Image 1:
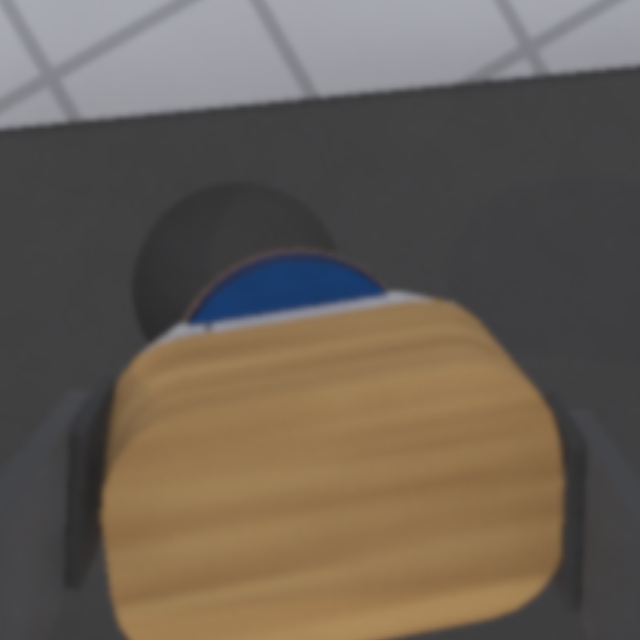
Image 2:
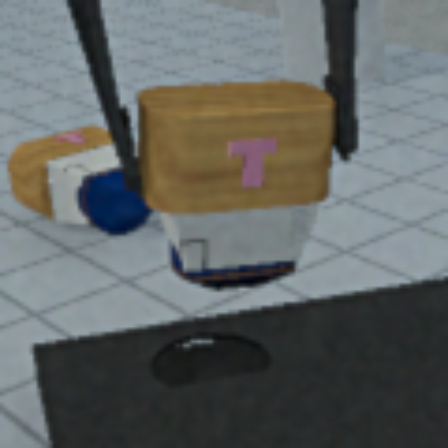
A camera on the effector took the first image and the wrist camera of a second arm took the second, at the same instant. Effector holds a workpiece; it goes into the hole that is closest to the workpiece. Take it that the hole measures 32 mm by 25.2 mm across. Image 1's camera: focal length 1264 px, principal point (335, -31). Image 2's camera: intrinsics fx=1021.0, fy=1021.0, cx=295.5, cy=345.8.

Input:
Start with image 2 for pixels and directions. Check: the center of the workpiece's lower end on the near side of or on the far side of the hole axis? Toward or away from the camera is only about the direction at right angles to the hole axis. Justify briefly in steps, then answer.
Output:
Image 2: leading end at (233, 281), hole at (210, 362)
Image 1: leading end at (289, 356), hole at (238, 286)
Let g be the gap along the axis, d the offset away from image 2's camera, and s the offset to the right in image 2
s ≈ 7.1 mm
In image 2 it looks 20.0 mm out along the axis: 0.86 g + 0.5 d - 0.01 s = 20.0
In image 1 it looks 9.3 mm out along the axis: 0.26 g - 0.95 d + 0.14 s = 9.3
Solving: g = 24.5 mm, d = -2.0 mm
So: Near side
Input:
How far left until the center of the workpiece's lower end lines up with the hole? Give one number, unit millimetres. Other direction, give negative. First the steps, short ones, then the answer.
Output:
Leading end at (233, 281), hole at (210, 362)
Gap along the axis ≈ 24.3 mm
Pushed straight in, it lands at (237, 364)
Its miss has a component of 26.6 px right
Scale that way ≈ 3.77 px/mm
Offset = 26.6 / 3.77 = 7.1 mm
So: +7.1
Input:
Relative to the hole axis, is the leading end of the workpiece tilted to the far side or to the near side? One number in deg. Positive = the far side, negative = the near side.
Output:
0
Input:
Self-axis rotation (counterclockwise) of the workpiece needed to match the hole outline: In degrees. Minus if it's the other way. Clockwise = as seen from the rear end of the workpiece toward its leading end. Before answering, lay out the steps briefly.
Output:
Across its leading end, its midline runs from (207, 284) to (259, 278)
Matched to the hole, that would run from (206, 284) to (259, 279)
So it's rolled about 2° counterclockwise
So: -2
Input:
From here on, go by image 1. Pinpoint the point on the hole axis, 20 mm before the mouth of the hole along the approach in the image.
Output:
(238, 325)
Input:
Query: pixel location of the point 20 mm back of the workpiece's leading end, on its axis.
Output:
(307, 412)
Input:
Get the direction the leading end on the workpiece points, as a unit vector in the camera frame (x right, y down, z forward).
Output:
[-0.14, -0.03, 0.99]
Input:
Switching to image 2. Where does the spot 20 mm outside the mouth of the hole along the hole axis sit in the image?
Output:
(206, 294)
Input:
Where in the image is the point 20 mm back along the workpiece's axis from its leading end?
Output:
(234, 207)
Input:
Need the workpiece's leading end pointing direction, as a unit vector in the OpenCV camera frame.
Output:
[-0.05, 0.87, 0.49]
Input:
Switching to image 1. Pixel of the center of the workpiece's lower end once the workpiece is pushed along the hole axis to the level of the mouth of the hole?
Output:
(282, 304)
